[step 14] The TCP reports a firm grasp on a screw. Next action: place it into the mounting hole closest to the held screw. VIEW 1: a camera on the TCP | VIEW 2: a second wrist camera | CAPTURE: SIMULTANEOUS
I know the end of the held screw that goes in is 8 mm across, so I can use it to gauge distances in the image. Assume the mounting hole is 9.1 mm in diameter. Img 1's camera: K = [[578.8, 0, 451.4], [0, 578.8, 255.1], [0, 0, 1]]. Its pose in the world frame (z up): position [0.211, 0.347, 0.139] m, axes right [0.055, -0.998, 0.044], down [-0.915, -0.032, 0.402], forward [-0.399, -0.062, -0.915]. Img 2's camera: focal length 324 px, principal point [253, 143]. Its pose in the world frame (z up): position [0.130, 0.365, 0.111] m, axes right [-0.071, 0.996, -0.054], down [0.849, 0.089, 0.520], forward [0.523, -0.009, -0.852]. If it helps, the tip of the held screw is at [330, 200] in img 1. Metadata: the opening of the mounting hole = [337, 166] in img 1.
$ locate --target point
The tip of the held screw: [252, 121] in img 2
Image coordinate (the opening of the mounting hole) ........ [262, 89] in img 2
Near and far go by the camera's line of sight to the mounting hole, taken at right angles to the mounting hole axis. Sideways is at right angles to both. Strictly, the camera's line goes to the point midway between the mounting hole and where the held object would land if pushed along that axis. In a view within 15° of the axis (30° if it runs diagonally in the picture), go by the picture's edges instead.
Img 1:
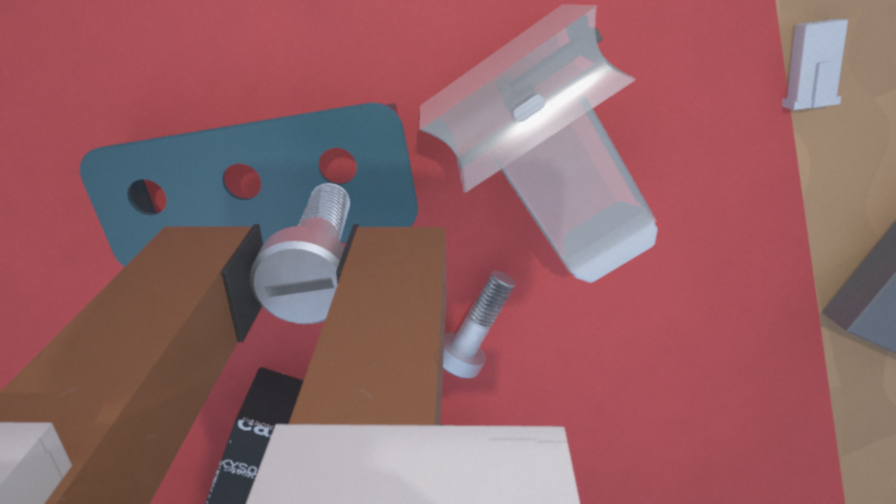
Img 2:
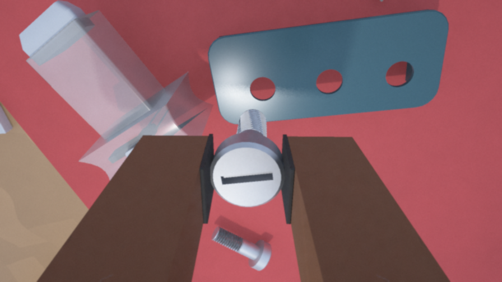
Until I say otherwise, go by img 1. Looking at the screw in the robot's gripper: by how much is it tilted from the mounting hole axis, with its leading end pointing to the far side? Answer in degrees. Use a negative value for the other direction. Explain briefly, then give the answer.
Leading end at [330, 200]
30 mm back along its center line: [301, 282]
If it were straight, that would be at [301, 262]
The difference has a component of 18.6 px to the far side
At about 5.84 px/mm, that's 18.6 / 5.84 = 3.2 mm
Its back end leans asin(3.2 / 30) = 6° that way, so its leading end points to the near side
=> -6

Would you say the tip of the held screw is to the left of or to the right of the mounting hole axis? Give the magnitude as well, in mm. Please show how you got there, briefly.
Leading end at [330, 200], mounting hole at [337, 166]
Gap along the axis ≈ 25.3 mm
Pushed straight in, it lands at [346, 167]
Its miss has a component of 8.2 px right
Scale that way ≈ 4.3 px/mm
Offset = 8.2 / 4.3 = 1.9 mm
=> 1.9 mm right
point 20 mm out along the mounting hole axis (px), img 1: [324, 191]
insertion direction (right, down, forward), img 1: [-0.04, -0.40, 0.91]
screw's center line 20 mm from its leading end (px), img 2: [249, 152]
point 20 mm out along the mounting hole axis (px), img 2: [260, 114]
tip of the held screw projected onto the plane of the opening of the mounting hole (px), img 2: [256, 88]
